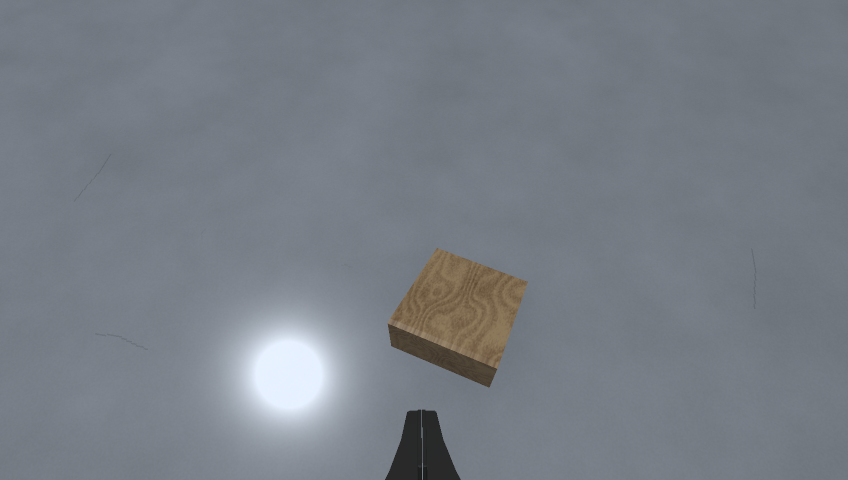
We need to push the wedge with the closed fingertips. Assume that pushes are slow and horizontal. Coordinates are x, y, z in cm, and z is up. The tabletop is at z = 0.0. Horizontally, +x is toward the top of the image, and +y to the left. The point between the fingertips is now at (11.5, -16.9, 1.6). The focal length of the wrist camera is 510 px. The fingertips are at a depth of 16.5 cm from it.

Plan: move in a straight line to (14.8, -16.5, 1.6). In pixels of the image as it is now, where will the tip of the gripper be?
(412, 321)

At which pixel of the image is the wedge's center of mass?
(456, 319)

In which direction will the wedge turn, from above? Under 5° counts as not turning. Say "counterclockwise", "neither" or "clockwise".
clockwise

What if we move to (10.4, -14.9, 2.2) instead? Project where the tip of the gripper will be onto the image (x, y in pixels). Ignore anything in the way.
(358, 450)

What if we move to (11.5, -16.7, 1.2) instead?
(416, 418)

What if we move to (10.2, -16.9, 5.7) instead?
(421, 439)

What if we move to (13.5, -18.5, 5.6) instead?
(480, 311)
